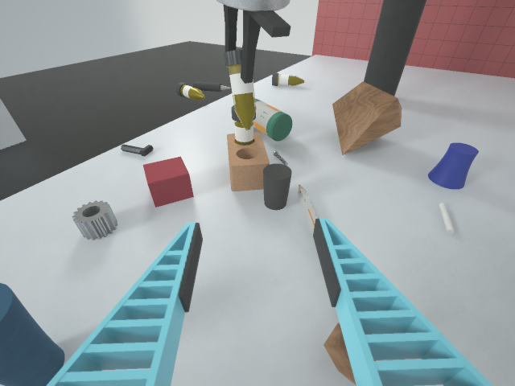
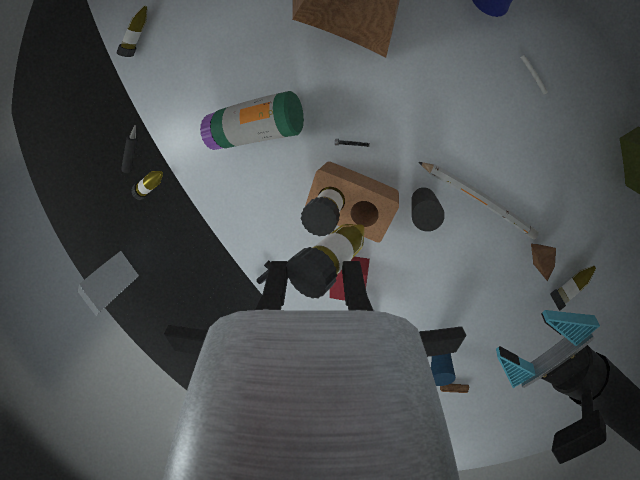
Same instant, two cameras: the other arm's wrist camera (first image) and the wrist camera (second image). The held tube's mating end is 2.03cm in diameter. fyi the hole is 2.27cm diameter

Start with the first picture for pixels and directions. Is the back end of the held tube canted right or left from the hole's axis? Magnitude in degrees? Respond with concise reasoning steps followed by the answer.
Tip at (248, 129)
50 mm back along its center line: (240, 72)
If it were straight, that would be at (246, 74)
The difference has a component of 6.2 px left
At about 1.15 px/mm, that's 6.2 / 1.15 = 5.4 mm
Its back end leans asin(5.4 / 50) = 6° that way, so its tip points right
Answer: left, 6°

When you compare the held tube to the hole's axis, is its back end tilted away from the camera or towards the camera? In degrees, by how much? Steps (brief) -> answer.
If it were straight, the held tube would be seen about 65° from end-on
It's seen about 82° from end-on
Its back end leans 82 - 65 = 17° away from the camera, so its tip points towards the camera
Answer: away, 17°
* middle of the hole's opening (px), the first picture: (247, 153)
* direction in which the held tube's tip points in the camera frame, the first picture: [0.11, 0.92, 0.38]
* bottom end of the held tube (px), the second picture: (361, 227)
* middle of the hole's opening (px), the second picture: (364, 214)
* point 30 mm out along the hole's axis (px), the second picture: (359, 231)
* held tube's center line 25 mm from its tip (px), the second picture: (344, 243)
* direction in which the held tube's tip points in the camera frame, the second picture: [0.55, -0.42, 0.73]
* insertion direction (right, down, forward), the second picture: [0.27, -0.49, 0.83]
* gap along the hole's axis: 26.5 mm
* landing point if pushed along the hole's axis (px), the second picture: (365, 212)
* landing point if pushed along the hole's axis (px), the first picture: (248, 153)
